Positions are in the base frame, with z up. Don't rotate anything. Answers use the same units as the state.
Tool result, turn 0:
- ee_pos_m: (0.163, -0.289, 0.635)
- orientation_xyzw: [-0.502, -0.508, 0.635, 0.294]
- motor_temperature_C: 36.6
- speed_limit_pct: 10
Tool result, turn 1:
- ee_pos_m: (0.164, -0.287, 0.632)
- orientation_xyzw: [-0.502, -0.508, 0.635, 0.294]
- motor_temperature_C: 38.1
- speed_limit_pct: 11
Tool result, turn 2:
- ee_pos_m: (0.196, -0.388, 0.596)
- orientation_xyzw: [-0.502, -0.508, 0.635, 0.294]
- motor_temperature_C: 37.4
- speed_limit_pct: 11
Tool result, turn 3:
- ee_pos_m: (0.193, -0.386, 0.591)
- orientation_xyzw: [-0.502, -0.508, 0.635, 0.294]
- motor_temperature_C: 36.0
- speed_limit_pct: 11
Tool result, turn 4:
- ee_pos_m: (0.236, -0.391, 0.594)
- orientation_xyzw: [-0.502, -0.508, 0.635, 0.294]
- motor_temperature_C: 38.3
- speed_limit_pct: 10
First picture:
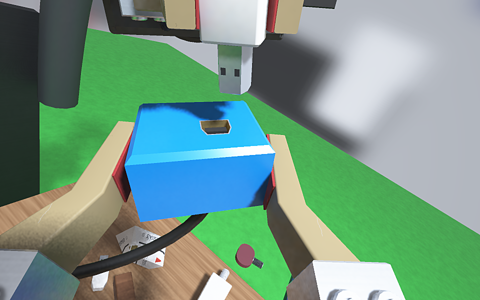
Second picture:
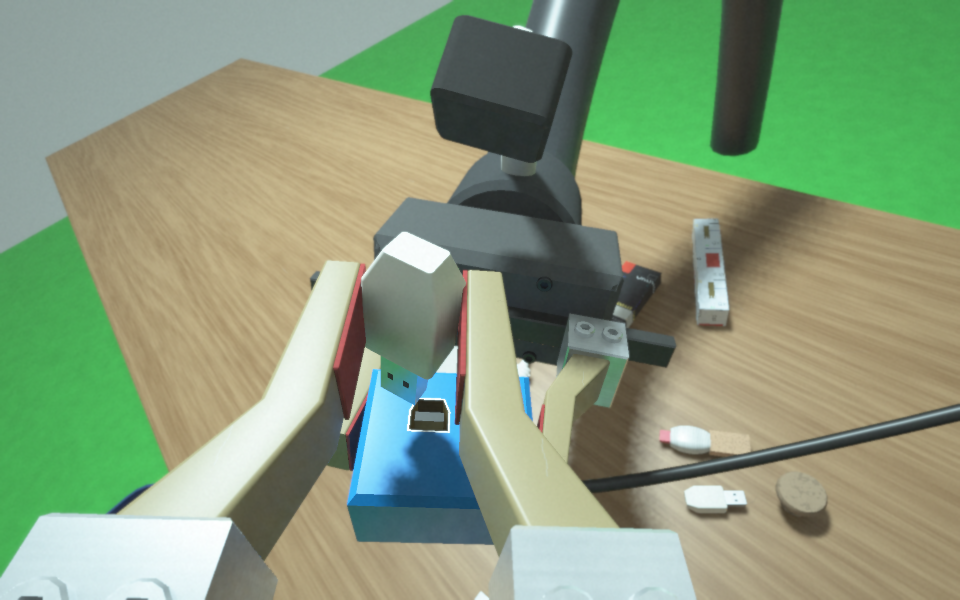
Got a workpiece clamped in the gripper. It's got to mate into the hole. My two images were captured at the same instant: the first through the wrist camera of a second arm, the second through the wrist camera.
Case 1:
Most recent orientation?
[-0.502, -0.508, 0.635, 0.294]

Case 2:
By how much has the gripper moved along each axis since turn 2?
(0.040, -0.003, -0.002)
